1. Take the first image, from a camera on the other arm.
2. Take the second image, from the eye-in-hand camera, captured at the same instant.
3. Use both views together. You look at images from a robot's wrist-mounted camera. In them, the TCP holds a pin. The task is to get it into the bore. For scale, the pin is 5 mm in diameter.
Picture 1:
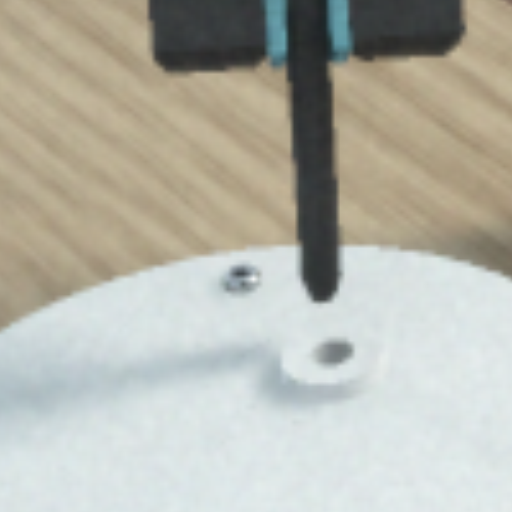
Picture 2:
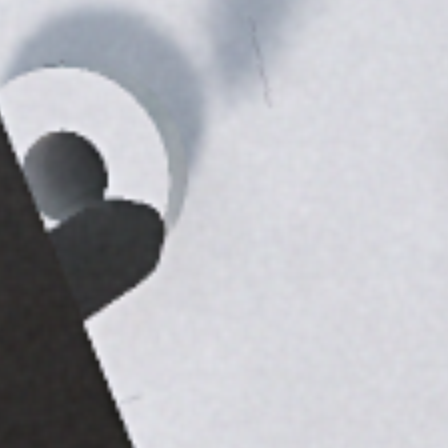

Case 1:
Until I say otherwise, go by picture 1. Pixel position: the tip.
(322, 296)
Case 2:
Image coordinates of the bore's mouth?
(332, 352)
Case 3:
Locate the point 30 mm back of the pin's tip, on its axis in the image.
(309, 76)
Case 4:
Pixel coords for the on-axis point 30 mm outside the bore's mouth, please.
(290, 138)
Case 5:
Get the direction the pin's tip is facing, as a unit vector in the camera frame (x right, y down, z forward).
[0.04, 0.81, 0.59]
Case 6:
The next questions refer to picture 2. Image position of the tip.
(139, 228)
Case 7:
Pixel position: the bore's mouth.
(64, 176)
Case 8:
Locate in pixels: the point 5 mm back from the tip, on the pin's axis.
(102, 252)
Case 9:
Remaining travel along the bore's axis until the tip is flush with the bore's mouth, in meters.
0.004 m
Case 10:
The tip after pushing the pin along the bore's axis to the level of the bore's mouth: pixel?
(165, 217)
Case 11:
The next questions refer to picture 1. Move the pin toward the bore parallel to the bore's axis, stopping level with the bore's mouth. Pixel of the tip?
(327, 323)
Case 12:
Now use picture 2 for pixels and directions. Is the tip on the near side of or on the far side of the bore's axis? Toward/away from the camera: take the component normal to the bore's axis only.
near side
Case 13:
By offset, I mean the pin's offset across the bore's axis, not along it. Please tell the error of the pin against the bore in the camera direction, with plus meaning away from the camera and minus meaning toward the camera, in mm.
-5 mm
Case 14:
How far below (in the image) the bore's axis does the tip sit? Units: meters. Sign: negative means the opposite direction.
0.004
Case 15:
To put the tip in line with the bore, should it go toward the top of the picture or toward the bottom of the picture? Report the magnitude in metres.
up, 0.004 m
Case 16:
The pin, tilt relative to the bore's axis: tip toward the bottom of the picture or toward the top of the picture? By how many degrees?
up, 4.9 deg
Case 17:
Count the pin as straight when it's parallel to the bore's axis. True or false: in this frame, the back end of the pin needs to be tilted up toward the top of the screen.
True
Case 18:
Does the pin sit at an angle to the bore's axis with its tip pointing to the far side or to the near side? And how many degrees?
near side, 4.1 deg
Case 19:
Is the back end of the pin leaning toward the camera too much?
No
